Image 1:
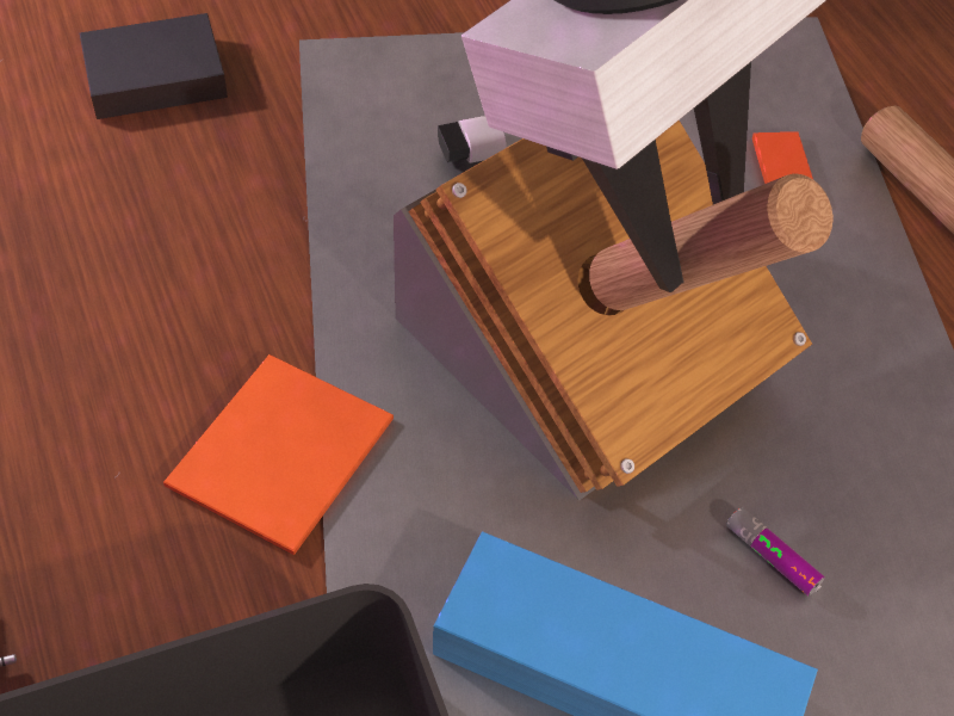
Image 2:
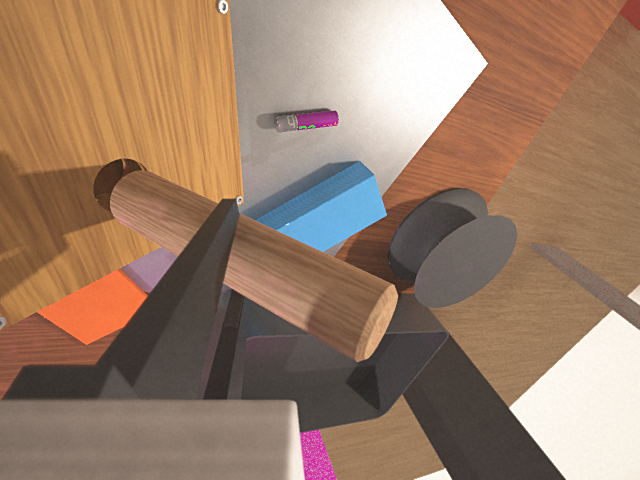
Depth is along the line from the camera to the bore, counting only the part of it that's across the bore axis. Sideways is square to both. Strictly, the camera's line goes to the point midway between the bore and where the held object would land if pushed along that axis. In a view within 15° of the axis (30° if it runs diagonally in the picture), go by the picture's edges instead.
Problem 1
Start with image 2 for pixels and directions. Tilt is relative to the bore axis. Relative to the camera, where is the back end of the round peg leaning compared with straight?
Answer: Away from the camera
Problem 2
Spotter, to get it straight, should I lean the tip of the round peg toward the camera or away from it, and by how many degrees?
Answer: Away from the camera, 1.6°
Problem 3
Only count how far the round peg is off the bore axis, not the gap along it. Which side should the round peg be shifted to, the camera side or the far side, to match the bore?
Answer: The camera side, 0.9 mm.
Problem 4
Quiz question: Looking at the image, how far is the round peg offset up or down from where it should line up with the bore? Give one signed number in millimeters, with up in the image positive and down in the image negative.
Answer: -1.2 mm
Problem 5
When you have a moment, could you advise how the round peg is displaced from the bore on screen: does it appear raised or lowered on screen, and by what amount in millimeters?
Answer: Lowered, 1.2 mm
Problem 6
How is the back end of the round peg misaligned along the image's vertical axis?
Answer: Tilted up
